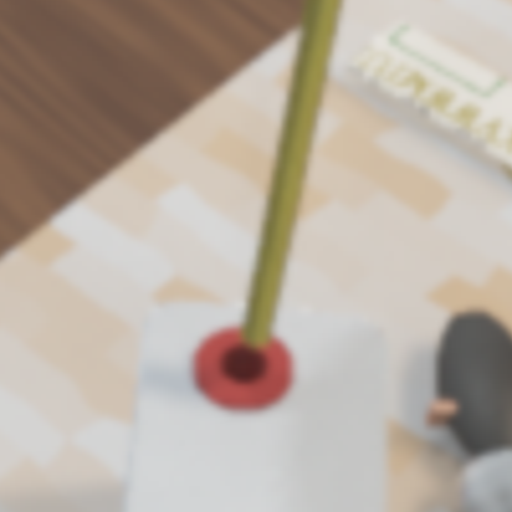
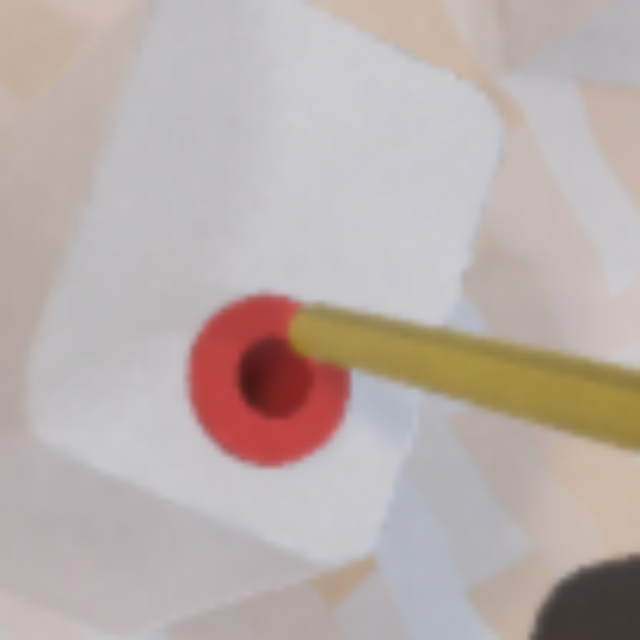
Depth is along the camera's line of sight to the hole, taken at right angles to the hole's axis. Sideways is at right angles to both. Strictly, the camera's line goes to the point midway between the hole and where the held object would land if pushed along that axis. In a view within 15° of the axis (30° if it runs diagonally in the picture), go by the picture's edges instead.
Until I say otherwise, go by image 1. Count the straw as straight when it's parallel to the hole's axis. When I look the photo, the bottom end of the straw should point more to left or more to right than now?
right

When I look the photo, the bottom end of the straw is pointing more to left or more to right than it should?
left

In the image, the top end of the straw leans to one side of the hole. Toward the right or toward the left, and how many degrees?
Toward the right, 3°

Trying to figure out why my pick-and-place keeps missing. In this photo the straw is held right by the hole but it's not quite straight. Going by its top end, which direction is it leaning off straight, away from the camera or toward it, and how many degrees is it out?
Away from the camera, 21°

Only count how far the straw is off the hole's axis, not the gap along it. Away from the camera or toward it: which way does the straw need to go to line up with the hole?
away

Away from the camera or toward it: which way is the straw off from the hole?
toward

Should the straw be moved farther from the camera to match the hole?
Yes

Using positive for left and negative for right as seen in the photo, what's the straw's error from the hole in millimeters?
-1.1 mm

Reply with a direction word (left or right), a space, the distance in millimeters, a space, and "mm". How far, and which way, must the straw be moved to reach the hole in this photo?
left 1.1 mm
